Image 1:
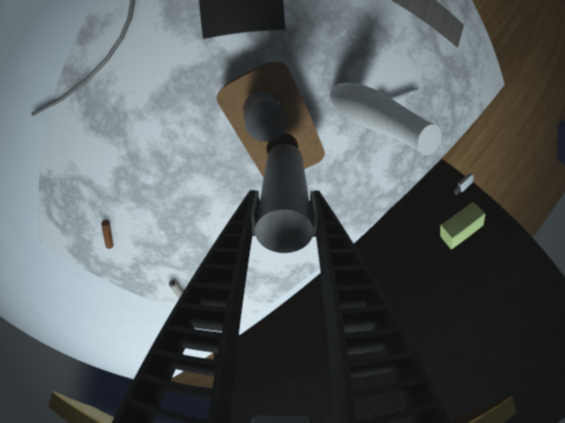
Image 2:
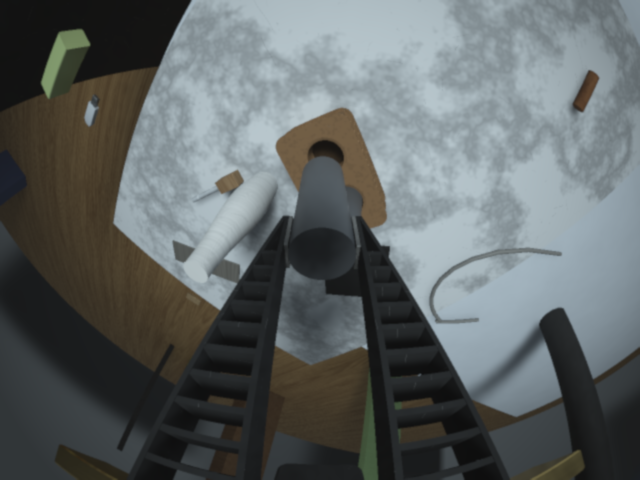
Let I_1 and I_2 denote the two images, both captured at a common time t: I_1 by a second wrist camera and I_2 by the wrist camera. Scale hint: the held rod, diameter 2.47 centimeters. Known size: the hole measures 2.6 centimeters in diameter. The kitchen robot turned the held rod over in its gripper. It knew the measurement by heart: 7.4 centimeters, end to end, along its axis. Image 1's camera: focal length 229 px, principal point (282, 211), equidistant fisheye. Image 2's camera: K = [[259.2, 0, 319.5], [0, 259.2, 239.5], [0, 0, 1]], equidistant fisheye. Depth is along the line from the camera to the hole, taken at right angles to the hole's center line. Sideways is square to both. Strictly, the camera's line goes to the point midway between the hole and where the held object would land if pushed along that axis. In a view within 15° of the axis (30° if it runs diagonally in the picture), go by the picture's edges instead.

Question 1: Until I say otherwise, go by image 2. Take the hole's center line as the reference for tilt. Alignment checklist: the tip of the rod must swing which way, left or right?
right
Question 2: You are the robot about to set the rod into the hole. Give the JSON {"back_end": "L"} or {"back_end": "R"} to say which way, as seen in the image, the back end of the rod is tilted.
{"back_end": "R"}
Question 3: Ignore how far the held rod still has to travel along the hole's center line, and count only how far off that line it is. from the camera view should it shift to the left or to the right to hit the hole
to the left
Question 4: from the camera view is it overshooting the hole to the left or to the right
to the right
